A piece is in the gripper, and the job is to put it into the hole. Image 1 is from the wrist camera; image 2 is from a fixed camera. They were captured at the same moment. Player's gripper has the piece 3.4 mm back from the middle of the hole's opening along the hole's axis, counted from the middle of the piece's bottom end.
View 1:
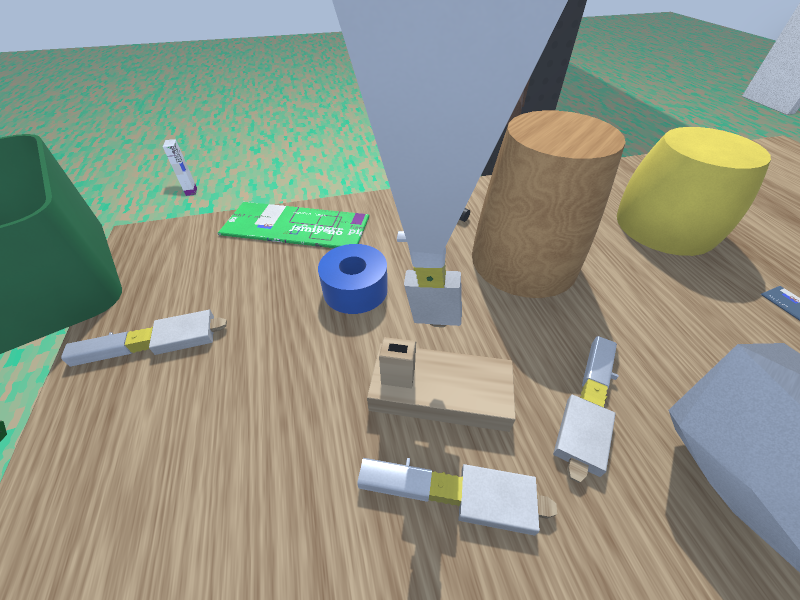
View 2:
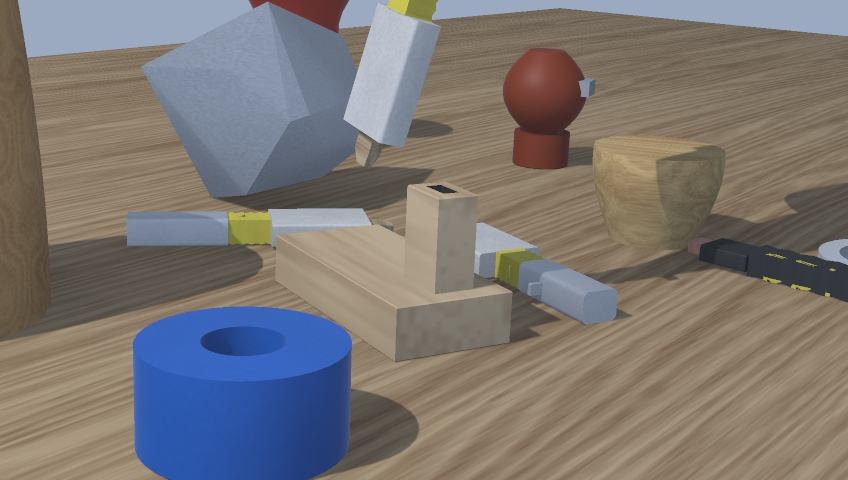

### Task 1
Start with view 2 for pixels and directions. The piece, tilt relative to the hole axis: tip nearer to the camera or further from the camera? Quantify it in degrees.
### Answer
nearer, 1°
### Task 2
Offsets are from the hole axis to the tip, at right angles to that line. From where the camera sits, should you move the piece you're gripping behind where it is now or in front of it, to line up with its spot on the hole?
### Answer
In front
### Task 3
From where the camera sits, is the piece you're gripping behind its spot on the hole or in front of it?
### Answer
Behind
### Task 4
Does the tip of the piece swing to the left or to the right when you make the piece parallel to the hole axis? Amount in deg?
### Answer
right, 15°
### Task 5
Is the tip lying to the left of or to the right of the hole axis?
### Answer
left
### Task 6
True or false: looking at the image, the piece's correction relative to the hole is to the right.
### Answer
True
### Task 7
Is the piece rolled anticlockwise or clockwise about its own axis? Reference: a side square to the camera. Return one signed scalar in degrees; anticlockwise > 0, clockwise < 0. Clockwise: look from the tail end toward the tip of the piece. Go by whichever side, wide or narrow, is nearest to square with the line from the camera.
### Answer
31
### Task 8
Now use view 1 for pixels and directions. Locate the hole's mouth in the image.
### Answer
(398,348)
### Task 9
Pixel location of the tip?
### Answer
(439,325)
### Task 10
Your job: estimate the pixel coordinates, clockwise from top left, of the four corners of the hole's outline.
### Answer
(389,343), (408,345), (406,353), (387,350)
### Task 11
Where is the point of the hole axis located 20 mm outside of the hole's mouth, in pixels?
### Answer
(397,318)
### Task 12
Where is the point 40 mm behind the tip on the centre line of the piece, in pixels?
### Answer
(431,274)
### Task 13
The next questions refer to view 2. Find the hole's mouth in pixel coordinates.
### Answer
(442,189)
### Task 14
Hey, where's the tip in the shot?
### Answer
(363,164)
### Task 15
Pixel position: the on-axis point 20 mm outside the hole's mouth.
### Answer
(446,104)
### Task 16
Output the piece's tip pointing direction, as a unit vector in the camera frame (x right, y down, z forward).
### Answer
[-0.30, 0.93, 0.24]
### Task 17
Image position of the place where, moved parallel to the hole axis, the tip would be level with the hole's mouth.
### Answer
(362,178)
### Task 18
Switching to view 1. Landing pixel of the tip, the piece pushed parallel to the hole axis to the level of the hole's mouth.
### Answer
(438,330)
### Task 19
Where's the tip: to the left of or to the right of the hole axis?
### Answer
right
